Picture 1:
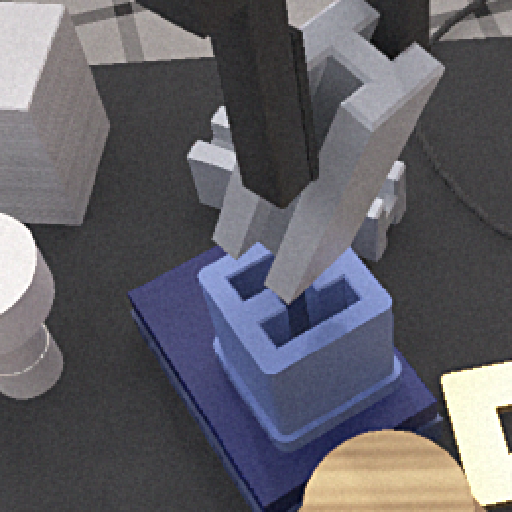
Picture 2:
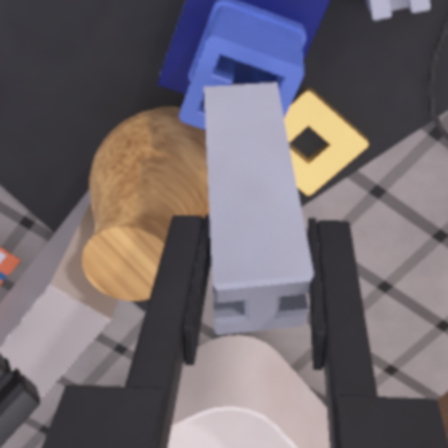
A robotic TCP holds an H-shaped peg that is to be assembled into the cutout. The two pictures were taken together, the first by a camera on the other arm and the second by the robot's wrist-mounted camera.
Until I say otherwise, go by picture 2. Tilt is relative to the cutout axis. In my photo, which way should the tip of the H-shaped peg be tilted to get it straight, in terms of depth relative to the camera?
Away from the camera

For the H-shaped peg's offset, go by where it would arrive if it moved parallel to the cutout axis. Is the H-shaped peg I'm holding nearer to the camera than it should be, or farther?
It's nearer than it should be.

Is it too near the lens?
Yes

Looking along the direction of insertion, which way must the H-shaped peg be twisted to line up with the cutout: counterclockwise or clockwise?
clockwise

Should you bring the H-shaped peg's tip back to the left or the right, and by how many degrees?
The right, 11°

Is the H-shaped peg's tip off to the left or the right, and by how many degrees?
The left, 11°

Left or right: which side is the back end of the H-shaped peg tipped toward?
Right
